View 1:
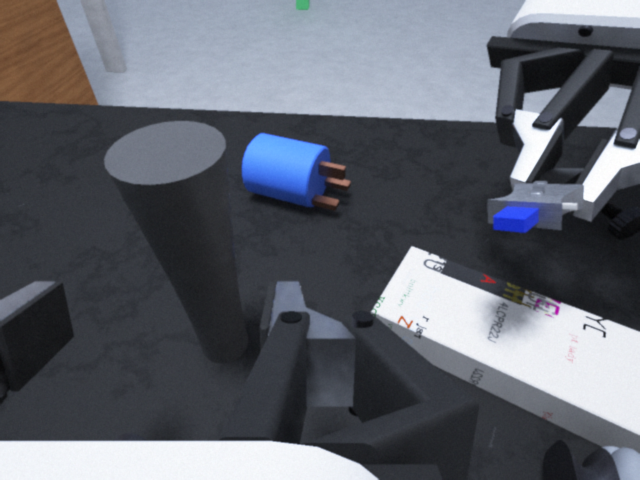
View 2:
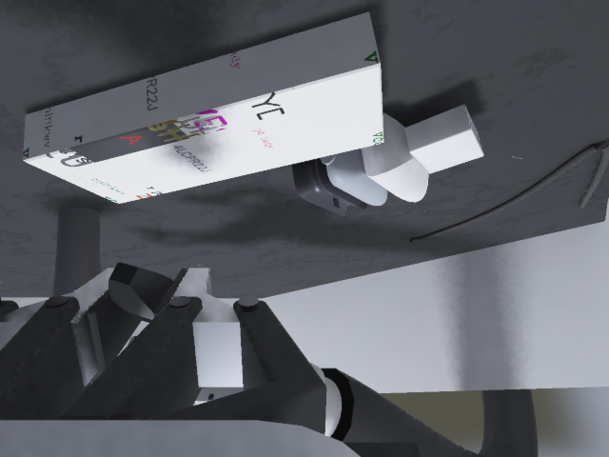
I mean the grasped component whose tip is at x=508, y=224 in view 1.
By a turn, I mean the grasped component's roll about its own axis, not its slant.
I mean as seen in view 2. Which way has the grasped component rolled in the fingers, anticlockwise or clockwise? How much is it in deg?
16° clockwise
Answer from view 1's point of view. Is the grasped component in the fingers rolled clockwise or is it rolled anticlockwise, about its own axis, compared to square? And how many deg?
16° anticlockwise
